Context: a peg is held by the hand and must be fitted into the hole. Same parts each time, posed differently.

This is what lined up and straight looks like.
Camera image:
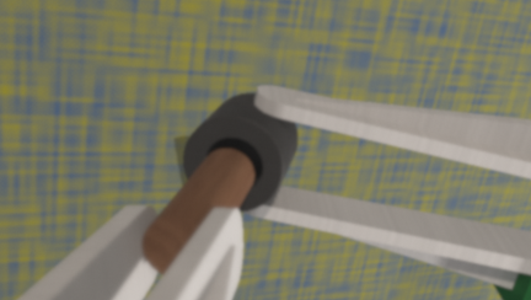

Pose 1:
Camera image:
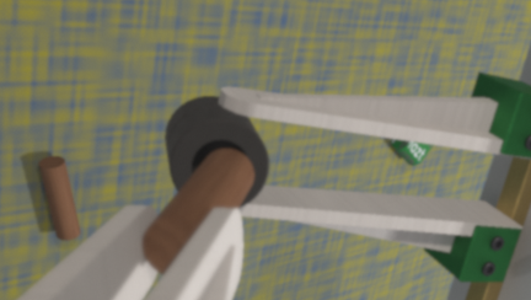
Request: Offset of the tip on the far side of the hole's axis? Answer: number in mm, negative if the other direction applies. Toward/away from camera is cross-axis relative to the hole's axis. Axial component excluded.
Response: -1.7
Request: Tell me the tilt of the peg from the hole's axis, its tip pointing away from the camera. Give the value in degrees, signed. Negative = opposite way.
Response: 5
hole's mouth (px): (220, 167)
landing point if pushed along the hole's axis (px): (222, 158)
